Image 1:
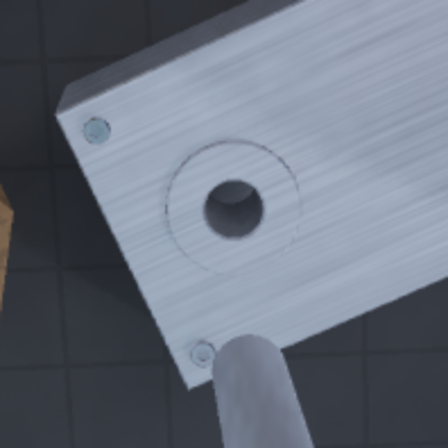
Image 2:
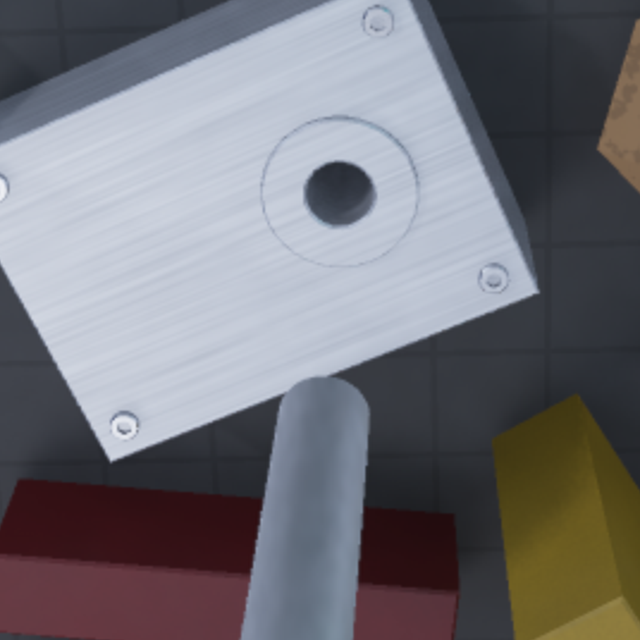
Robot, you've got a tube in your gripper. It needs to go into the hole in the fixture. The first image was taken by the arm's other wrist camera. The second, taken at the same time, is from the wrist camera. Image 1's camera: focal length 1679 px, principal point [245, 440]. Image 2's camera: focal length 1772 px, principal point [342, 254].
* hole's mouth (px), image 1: [234, 209]
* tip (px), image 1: [249, 371]
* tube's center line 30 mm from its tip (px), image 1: [266, 439]
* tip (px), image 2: [324, 415]
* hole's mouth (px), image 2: [339, 195]
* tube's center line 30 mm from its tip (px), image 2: [304, 577]
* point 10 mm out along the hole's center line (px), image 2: [338, 218]
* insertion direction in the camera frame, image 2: [0.02, -0.38, 0.93]
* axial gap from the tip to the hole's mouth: 79.3 mm
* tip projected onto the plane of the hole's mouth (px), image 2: [341, 173]
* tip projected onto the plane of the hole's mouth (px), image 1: [232, 229]
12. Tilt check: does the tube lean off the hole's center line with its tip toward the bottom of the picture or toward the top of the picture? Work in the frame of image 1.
down
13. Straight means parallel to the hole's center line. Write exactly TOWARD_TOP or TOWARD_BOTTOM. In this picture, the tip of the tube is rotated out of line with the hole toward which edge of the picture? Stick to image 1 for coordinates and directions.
TOWARD_BOTTOM
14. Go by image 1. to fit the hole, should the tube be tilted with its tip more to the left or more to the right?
right
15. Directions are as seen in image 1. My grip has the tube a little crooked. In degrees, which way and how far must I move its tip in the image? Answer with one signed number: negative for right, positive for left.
-2°
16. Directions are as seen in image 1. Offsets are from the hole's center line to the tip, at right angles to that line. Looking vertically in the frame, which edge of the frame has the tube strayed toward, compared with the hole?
The bottom edge
